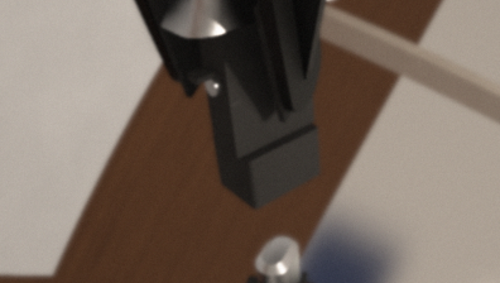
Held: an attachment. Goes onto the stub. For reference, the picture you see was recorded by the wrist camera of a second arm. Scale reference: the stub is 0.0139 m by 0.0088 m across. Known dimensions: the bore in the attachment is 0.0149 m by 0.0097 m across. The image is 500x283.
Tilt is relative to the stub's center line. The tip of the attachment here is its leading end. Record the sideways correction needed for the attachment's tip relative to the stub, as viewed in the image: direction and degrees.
Left, 3°
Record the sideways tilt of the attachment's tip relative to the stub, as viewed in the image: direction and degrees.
Right, 3°
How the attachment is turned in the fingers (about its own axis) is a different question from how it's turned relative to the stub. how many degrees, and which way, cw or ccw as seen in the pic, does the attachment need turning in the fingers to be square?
27° ccw
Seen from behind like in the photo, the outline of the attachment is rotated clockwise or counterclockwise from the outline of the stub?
clockwise
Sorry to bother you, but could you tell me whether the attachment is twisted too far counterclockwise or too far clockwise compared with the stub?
Clockwise
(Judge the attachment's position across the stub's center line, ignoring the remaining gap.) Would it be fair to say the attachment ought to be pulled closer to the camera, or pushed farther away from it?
pulled
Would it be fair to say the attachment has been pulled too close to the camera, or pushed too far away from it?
pushed
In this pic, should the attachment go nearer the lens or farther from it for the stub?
Nearer
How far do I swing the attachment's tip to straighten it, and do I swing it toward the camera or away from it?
3°, away from the camera
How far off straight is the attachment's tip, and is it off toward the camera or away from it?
3°, toward the camera
